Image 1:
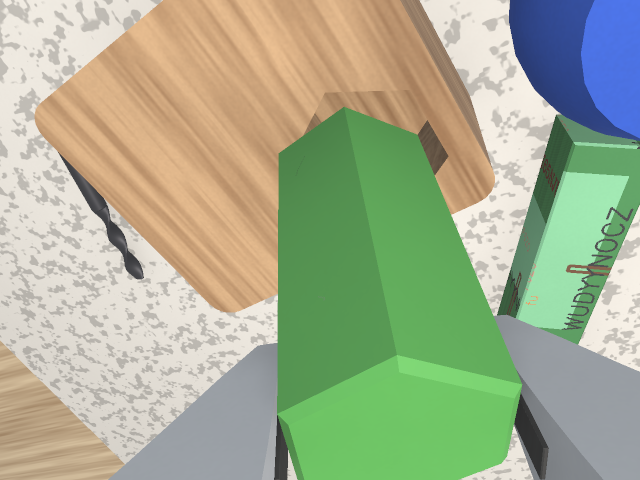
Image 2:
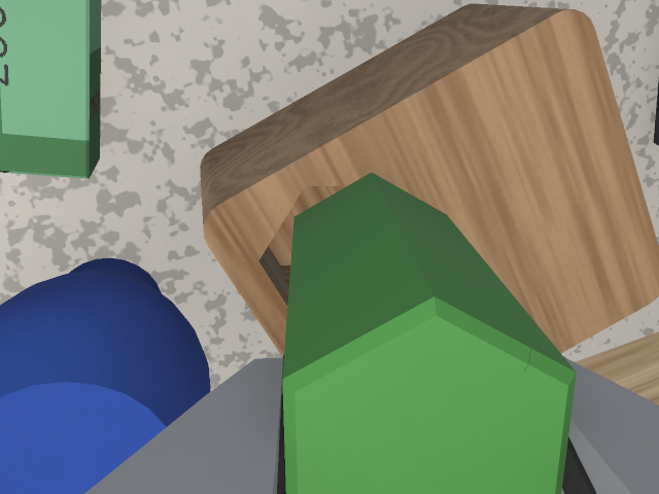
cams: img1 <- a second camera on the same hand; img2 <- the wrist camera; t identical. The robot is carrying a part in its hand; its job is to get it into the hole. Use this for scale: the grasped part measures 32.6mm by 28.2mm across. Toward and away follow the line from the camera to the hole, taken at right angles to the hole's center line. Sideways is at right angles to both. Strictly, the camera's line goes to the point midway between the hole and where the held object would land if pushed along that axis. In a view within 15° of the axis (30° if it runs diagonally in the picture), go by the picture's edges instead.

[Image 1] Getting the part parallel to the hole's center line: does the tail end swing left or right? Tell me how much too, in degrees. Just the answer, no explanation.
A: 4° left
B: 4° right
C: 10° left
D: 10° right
C
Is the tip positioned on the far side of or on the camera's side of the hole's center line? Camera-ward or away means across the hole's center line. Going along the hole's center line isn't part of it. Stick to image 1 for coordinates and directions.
Far side
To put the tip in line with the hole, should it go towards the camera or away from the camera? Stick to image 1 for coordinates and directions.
Towards
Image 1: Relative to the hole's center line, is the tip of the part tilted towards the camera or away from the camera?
Towards
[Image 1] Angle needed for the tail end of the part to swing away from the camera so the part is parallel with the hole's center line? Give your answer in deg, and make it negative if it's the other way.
-3
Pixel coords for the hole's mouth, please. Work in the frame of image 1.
[368, 157]
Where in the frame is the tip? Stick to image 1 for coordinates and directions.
[350, 174]
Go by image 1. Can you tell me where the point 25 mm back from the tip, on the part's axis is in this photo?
[364, 250]
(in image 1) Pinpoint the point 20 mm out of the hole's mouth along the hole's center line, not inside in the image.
[363, 206]
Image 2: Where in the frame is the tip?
[369, 255]
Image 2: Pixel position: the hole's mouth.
[345, 257]
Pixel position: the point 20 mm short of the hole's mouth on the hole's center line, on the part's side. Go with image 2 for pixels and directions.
[371, 304]
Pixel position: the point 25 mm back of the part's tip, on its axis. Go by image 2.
[384, 307]
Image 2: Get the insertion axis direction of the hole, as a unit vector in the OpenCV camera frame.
[-0.20, -0.37, 0.91]
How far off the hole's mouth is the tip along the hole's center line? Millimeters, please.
4.0 mm
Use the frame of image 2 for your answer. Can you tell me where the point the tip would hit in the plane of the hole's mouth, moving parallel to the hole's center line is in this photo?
[364, 247]
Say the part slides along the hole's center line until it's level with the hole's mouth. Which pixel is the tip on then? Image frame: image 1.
[351, 166]
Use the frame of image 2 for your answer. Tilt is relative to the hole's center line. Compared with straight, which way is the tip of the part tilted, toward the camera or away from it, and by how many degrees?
Away from the camera, 9°
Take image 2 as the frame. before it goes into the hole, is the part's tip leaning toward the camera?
no
